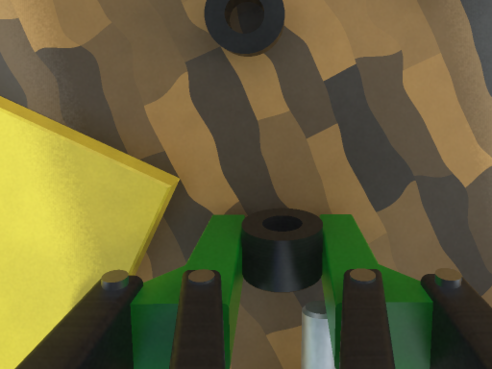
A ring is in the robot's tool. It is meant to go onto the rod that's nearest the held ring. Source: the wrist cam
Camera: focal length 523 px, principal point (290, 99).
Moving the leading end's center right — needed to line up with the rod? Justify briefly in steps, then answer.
Leading end at (282, 272), rod at (321, 307)
Gap along the axis ≈ 4.7 mm
Pushed straight on, it lands at (282, 292)
Its miss has a component of 39.0 px left
Scale that way ≈ 4.54 px/mm
Offset = 39.0 / 4.54 = 8.6 mm
=> Yes

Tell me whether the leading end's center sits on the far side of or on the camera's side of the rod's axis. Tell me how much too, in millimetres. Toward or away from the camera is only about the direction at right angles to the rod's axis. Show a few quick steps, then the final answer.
Leading end at (282, 272), rod at (321, 307)
Gap along the axis ≈ 4.7 mm
Pushed straight on, it lands at (282, 292)
Its miss has a component of 13.7 px away from the camera
Scale that way ≈ 1.86 px/mm
Offset = 13.7 / 1.86 = 7.4 mm
=> Far side, 7.4 mm

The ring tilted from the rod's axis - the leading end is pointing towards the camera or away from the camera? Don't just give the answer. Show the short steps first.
If it were straight, the ring would be seen about 70° from end-on
It's seen about 62° from end-on
Its tail end leans 70 - 62 = 8° towards the camera, so its leading end points away from the camera
=> Away

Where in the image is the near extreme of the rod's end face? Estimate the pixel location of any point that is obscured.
(321, 314)

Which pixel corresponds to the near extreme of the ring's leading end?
(280, 293)

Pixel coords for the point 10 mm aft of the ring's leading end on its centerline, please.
(282, 230)

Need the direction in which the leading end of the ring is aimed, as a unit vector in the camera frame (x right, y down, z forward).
[0.00, 0.99, 0.17]

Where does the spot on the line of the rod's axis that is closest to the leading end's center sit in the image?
(321, 285)
